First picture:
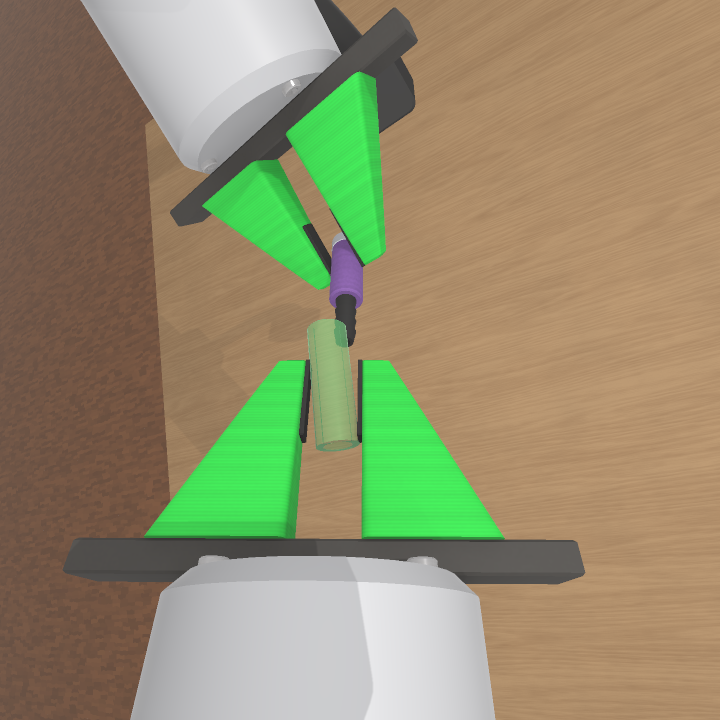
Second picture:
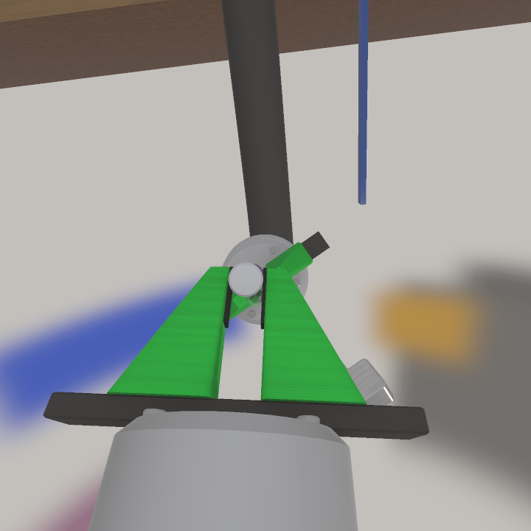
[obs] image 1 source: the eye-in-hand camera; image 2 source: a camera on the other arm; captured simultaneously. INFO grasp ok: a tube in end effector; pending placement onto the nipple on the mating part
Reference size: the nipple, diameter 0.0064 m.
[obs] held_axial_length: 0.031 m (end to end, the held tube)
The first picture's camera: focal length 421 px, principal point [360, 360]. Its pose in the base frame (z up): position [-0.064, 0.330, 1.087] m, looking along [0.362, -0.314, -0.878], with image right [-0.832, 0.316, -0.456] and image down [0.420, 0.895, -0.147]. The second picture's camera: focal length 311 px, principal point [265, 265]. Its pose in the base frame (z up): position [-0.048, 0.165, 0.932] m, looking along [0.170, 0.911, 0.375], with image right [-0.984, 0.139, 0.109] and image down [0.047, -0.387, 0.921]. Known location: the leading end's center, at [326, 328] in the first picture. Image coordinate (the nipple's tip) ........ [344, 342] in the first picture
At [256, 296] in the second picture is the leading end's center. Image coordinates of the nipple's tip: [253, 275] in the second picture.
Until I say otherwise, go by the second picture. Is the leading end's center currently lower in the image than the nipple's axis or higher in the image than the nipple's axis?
Lower

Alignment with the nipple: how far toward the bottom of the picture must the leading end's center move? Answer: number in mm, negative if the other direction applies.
-9.4

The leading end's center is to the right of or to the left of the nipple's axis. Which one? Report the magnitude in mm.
1.3 mm right

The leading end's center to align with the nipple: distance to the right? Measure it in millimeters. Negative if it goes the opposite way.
-1.3

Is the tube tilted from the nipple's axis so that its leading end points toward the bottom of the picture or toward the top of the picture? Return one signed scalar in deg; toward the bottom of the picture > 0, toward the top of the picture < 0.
11

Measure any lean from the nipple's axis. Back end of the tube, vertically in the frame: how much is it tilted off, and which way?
11°, up
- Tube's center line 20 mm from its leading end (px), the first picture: [333, 400]
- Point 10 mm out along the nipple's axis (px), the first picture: [343, 372]
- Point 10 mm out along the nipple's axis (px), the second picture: [254, 274]
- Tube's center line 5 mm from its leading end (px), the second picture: [257, 293]
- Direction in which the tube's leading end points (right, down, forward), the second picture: [-0.03, 0.20, -0.98]
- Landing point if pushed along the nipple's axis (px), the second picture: [256, 296]
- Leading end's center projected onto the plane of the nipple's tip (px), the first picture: [326, 323]
